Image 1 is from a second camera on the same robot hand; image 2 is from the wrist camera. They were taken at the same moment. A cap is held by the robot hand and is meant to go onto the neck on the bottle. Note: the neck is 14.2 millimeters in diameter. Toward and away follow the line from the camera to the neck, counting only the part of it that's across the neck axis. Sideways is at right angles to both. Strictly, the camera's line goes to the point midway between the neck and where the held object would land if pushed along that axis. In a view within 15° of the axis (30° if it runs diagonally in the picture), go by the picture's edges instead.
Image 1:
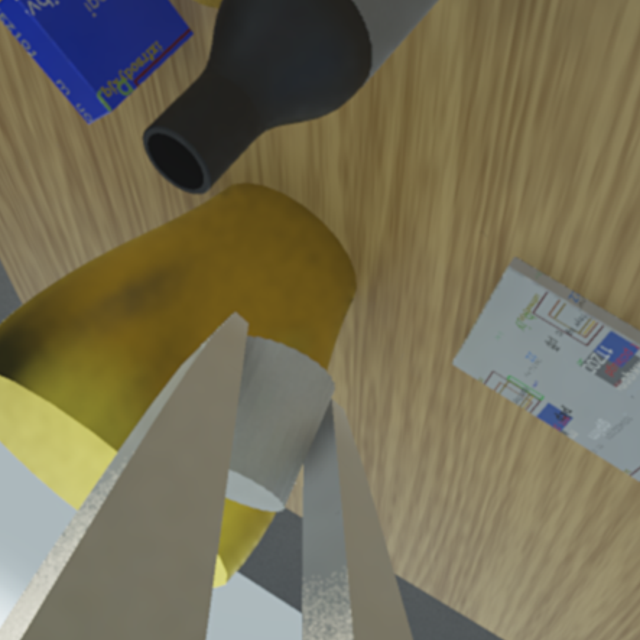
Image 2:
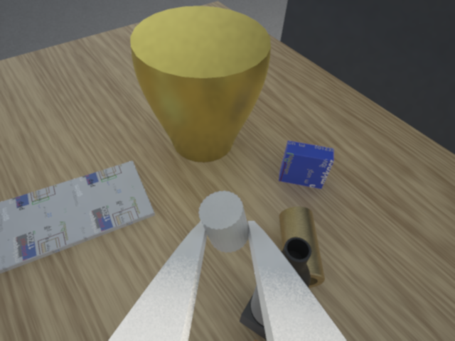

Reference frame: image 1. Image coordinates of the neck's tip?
(175, 162)

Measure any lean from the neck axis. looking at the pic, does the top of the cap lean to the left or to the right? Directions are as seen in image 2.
left

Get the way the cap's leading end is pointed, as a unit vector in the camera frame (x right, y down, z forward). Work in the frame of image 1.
[0.38, -0.85, 0.36]

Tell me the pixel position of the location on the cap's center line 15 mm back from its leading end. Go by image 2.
(223, 218)

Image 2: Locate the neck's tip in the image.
(298, 248)

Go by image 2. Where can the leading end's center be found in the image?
(229, 233)

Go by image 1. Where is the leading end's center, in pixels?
(281, 367)

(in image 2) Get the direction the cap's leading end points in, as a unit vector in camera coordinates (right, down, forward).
[0.18, 0.62, 0.76]

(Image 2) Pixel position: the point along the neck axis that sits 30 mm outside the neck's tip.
(312, 218)

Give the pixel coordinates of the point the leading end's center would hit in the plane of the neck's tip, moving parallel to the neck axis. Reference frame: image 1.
(322, 314)

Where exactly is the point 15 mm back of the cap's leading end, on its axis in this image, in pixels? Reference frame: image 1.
(246, 444)

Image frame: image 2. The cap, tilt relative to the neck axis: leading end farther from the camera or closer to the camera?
farther

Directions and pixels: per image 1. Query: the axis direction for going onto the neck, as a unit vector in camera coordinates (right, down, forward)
[0.55, -0.72, 0.42]

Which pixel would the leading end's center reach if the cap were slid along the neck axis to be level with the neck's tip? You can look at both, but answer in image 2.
(228, 245)

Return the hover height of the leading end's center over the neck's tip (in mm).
12.9

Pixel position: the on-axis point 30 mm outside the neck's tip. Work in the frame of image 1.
(56, 285)
